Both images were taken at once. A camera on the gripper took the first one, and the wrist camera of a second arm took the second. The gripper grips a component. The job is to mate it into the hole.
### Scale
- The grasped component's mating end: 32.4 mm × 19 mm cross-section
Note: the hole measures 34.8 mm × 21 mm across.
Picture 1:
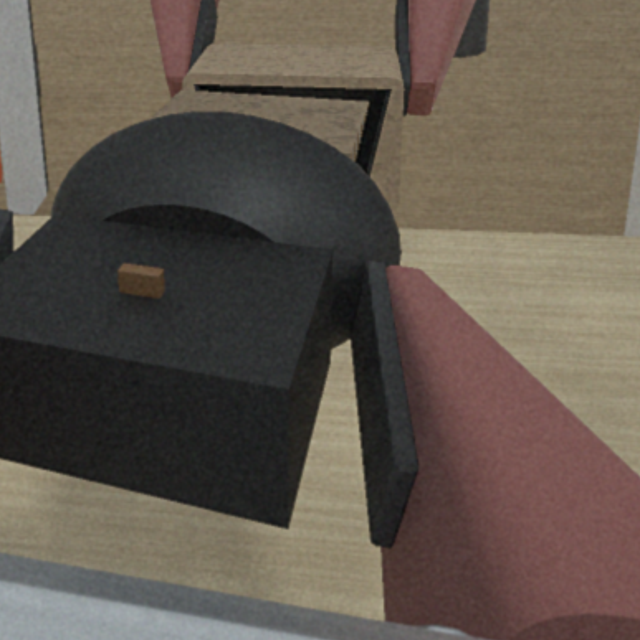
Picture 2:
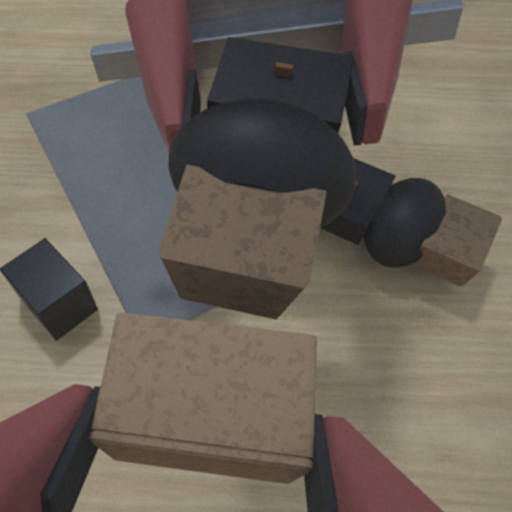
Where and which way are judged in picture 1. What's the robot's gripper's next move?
Swing the component's tail end 6° right, pivoting on its tip. Shift the component 3 mm right and 3 mm away from the camera. Then push it straight in.
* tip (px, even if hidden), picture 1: (273, 145)
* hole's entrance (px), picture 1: (289, 143)
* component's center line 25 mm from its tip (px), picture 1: (237, 204)
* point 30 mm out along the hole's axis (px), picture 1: (274, 209)
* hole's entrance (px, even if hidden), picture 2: (214, 346)
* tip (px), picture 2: (229, 292)
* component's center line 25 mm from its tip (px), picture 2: (251, 204)
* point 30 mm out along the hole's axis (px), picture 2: (228, 233)
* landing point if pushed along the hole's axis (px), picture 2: (223, 341)
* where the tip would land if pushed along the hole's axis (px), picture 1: (279, 123)
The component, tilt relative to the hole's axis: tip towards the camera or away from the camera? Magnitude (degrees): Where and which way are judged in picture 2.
0°
